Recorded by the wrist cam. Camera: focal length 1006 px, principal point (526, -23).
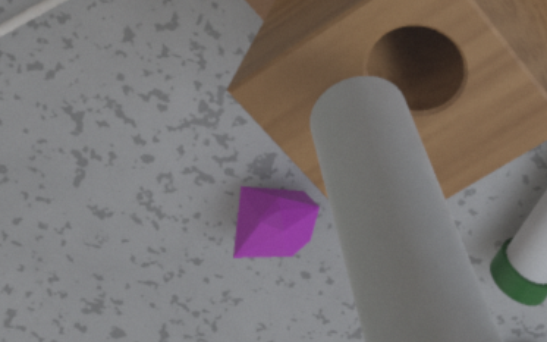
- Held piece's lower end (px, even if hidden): (357, 113)
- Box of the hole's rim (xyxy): [366, 27, 464, 112]
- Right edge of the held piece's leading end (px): (399, 115)
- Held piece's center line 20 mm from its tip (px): (382, 189)
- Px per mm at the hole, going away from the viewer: 4.9
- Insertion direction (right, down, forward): [0.00, -0.40, 0.92]
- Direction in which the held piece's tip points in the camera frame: [-0.33, -0.46, 0.83]
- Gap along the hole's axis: 12.2 mm
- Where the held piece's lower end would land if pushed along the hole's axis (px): (368, 77)

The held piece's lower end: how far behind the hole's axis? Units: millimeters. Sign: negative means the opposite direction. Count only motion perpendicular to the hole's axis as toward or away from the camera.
+3.6

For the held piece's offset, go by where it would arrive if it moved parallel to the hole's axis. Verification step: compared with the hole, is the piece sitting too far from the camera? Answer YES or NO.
YES

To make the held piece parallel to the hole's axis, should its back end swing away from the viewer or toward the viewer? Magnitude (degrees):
0 degrees

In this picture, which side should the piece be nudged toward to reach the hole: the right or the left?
It should be nudged toward the right.

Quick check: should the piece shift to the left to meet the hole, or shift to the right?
It should shift to the right.
